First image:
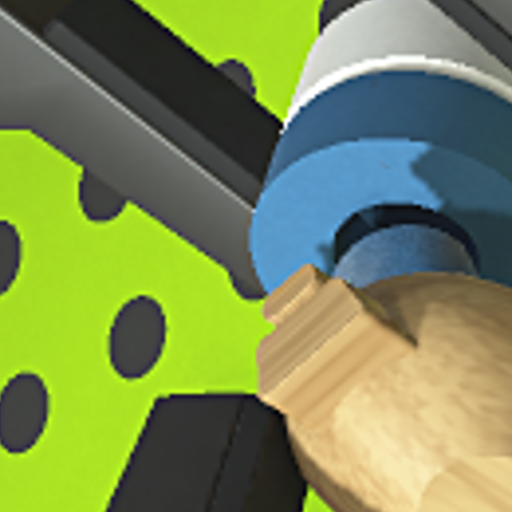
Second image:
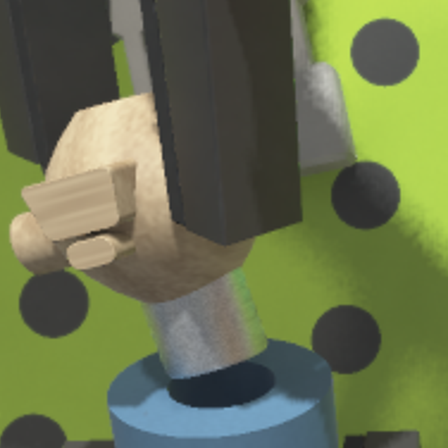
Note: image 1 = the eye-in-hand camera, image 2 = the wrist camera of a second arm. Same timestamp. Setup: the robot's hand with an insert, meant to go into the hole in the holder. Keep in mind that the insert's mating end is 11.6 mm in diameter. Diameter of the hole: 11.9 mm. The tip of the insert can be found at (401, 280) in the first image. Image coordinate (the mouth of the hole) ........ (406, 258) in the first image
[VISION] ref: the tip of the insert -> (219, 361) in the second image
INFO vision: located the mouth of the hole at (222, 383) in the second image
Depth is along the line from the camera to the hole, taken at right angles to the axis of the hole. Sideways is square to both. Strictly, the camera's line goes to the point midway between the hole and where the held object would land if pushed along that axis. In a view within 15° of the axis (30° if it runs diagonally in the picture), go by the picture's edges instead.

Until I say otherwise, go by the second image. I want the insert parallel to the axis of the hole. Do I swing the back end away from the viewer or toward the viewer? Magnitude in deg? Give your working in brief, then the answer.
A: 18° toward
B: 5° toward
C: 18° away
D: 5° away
If it were straight, the insert would be seen about 64° from end-on
It's seen about 82° from end-on
Its back end leans 82 - 64 = 18° away from the viewer, so its leading end points toward the viewer
Answer: A
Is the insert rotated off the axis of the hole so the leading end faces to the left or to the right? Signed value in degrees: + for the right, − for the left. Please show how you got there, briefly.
Leading end at (219, 361)
30 mm back along its center line: (123, 101)
If it were straight, that would be at (185, 103)
The difference has a component of 63.8 px to the left
At about 10.07 px/mm, that's 63.8 / 10.07 = 6.3 mm
Its back end leans asin(6.3 / 30) = 12° that way, so its leading end points to the right
Answer: 12
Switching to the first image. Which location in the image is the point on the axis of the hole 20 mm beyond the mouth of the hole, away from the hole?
(364, 422)
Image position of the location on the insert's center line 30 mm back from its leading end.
(490, 509)
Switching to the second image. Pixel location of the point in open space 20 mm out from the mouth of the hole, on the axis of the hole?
(200, 220)
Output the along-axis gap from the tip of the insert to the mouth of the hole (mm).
2.8 mm
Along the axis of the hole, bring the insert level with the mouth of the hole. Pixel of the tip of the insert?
(222, 383)
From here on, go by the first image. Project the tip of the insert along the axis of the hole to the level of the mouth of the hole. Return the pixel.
(407, 259)
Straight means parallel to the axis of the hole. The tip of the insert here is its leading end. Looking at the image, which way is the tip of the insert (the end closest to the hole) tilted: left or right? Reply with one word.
left
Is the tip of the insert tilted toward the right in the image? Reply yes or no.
no
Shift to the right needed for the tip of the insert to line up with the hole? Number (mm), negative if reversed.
0.0
